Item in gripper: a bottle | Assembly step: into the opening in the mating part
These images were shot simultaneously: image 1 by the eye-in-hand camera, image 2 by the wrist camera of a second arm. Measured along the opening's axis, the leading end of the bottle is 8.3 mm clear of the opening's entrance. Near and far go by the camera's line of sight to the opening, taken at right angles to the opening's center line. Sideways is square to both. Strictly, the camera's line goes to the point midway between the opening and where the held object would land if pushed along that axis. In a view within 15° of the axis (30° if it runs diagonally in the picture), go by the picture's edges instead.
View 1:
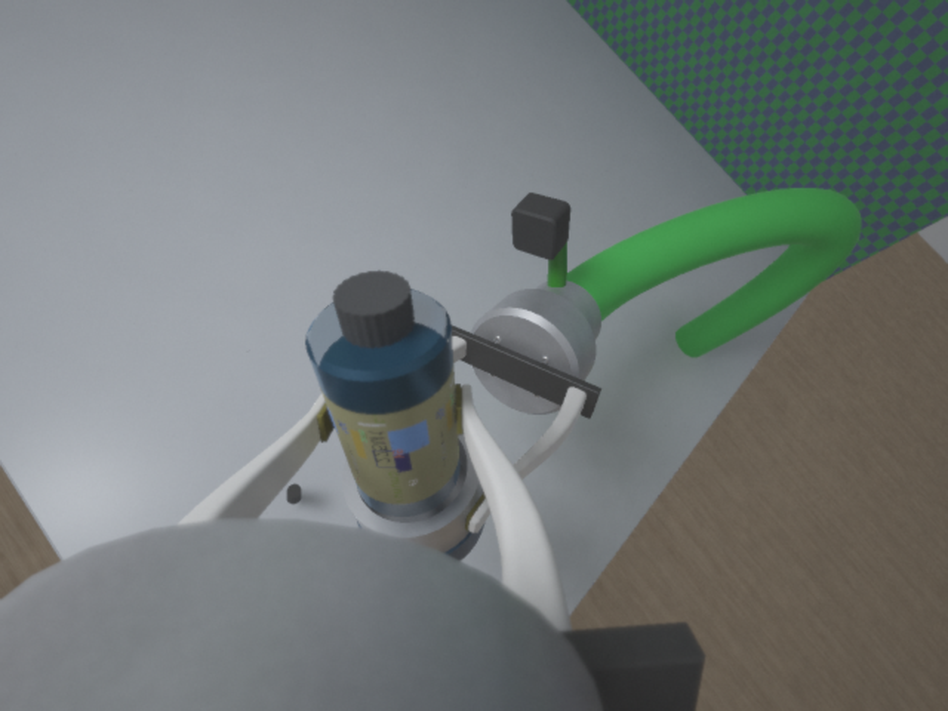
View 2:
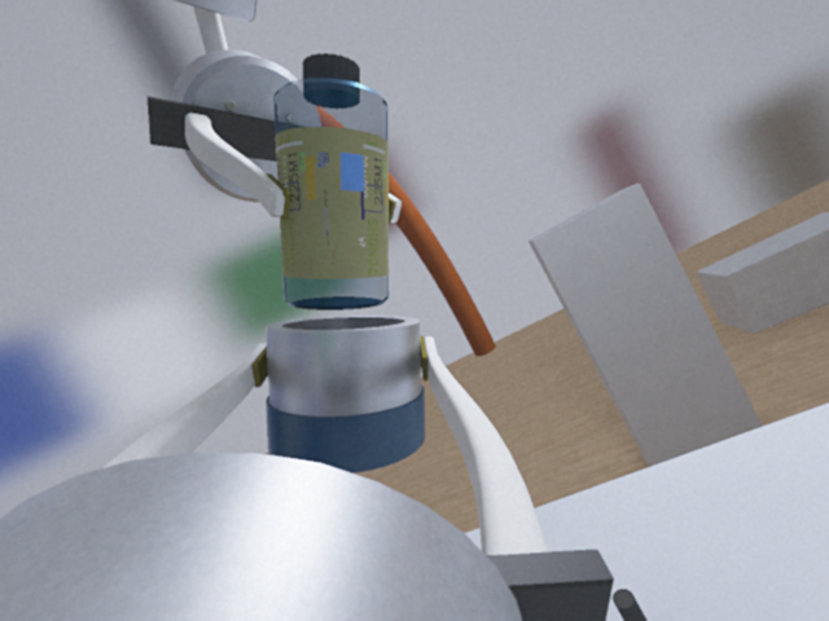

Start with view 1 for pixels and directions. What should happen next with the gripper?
Swing the bottle's back end 4° left and 5° toward the camera, pivoting on its leading end. Move the bottle 5.8 mm away from the camera. Then push it straight in.
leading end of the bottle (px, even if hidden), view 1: x=408, y=470
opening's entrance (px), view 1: x=411, y=466
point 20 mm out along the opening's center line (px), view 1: x=404, y=444
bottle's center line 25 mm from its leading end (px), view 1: x=401, y=436
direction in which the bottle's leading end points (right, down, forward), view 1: [0.01, 0.73, 0.69]
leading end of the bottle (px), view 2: x=337, y=302
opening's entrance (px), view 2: x=345, y=322
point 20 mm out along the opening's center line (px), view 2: x=343, y=275
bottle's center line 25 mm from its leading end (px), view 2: x=336, y=244
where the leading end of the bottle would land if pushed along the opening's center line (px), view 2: x=338, y=321
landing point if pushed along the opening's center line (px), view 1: x=411, y=479

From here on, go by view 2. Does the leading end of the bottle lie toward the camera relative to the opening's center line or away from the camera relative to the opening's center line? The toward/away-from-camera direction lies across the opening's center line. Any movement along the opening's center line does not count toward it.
away

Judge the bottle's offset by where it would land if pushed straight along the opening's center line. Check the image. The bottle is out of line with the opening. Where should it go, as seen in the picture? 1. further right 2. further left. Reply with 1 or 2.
1

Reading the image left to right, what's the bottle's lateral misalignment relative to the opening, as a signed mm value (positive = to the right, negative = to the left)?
-2.9 mm
